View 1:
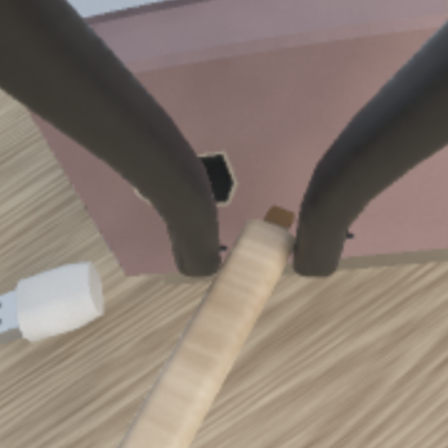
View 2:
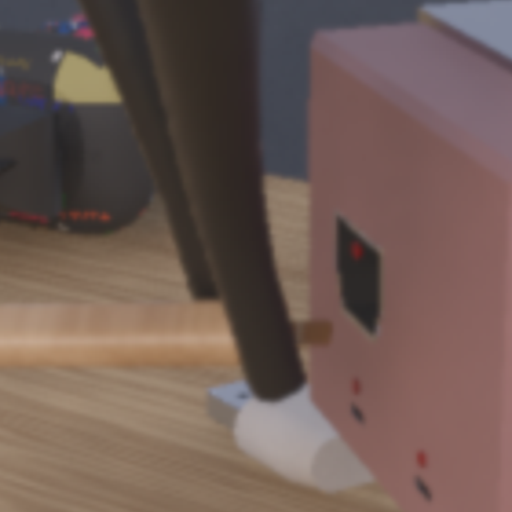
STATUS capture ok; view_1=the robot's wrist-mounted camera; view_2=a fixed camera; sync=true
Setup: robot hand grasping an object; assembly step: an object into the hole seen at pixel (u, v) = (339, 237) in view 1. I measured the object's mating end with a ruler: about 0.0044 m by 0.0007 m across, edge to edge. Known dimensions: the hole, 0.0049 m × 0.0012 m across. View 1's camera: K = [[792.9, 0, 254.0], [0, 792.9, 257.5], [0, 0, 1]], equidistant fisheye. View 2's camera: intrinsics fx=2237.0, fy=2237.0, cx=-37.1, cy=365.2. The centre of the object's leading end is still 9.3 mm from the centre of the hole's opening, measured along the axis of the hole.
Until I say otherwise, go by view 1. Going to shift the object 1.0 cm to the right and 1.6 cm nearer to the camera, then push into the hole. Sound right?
Not yet. That move goes the wrong way. Swing the object's back end 20° to the right and 8° nearer to the camera, pivoting on its leading end. Roll it 16° anticlockwise, as seen from its back end. Shift the object 1.0 cm to the right and 1.6 cm further from the camera. Then slide it straight in.
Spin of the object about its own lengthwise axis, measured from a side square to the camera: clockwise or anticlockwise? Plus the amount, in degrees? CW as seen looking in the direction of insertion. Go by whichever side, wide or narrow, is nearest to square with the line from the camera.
Hard to tell from this view: probably between 8° anticlockwise and 45° anticlockwise. A closer look or another angle would help.
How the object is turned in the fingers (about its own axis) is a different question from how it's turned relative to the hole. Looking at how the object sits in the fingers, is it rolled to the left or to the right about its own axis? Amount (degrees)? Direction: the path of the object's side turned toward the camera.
Hard to tell from this view: probably between 18° left and 10° right. I'd look again from closer, or from another side.
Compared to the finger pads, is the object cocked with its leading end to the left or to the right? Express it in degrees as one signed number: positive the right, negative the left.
26
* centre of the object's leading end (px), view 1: x=284, y=209
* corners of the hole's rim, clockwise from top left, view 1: x=325, y=236, x=352, y=233, x=353, y=237, x=327, y=240
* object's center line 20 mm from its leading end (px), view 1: x=228, y=311
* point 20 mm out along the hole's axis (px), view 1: x=335, y=327
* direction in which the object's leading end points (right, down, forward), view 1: [0.43, -0.77, 0.46]
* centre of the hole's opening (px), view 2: x=422, y=488
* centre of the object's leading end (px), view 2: x=331, y=332
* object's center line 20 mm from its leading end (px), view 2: x=157, y=334
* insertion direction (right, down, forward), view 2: [0.99, -0.10, 0.12]
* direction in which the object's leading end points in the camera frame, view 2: [0.97, -0.01, -0.23]
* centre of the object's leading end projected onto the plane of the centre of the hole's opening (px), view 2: x=410, y=324
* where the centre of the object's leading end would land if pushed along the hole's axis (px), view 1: x=288, y=169
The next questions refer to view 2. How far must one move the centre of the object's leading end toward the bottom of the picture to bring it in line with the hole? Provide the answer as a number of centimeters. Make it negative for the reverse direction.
1.9
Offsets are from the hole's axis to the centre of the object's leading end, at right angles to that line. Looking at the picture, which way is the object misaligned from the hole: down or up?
Up
